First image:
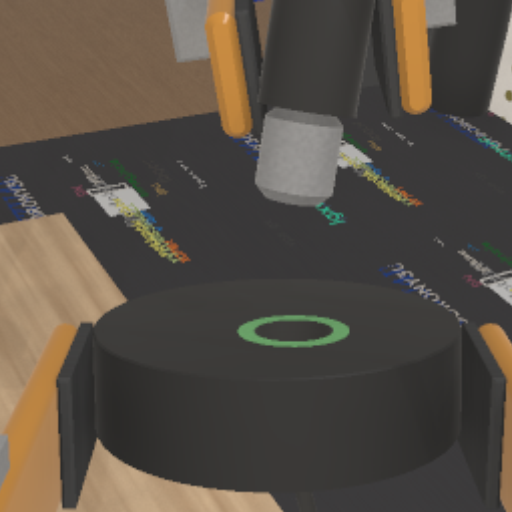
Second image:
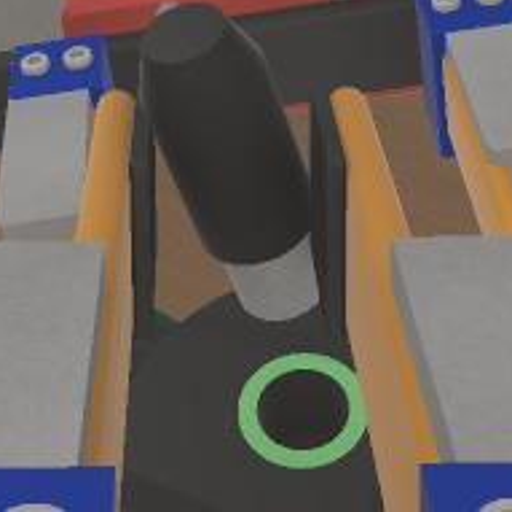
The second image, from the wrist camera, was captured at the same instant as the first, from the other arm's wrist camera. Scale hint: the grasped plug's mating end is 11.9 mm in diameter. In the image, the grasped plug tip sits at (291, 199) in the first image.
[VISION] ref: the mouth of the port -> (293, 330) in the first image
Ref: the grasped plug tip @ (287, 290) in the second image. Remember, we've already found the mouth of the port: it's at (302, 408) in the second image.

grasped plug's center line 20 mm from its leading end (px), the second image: (243, 181)
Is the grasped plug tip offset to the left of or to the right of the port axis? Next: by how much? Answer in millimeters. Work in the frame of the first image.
0.0 mm
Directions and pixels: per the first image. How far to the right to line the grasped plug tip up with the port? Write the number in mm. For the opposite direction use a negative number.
0.0
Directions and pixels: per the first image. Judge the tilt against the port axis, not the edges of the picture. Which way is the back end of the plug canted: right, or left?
It's canted right.
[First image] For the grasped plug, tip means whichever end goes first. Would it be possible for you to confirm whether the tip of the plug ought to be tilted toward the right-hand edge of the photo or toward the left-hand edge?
It ought to be tilted toward the right-hand edge.
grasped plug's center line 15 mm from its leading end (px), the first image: (307, 102)
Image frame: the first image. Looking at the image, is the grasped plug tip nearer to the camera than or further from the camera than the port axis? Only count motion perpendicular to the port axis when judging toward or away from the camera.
nearer
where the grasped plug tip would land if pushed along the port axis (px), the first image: (293, 334)
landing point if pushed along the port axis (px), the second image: (301, 395)
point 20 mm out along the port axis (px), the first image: (292, 203)
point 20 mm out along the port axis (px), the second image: (288, 308)
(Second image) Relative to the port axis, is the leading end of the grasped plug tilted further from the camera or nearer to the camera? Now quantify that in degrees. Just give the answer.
0°
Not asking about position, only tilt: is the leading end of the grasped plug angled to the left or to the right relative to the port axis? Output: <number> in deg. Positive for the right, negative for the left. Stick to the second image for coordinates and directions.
10
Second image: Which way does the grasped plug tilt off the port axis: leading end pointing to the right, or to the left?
right
